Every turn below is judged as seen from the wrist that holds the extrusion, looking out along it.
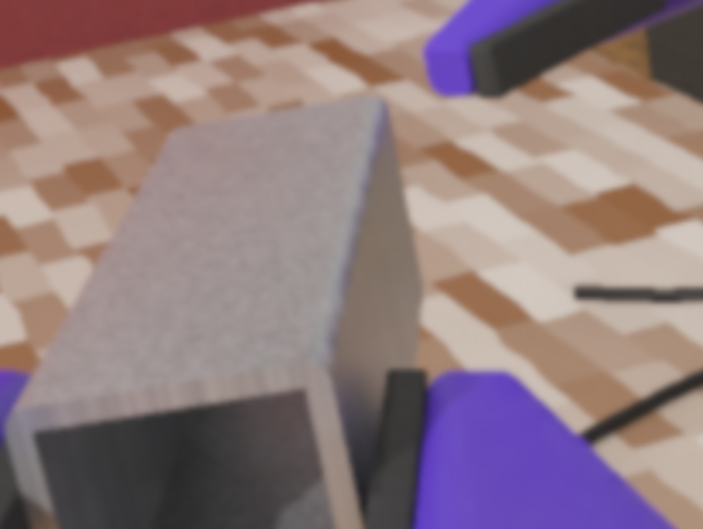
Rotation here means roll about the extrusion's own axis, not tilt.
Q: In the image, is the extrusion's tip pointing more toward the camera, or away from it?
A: Away

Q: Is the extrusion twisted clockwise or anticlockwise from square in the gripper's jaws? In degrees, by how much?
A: 10 deg anticlockwise

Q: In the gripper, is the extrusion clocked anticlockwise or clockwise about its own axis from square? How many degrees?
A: 10 deg anticlockwise
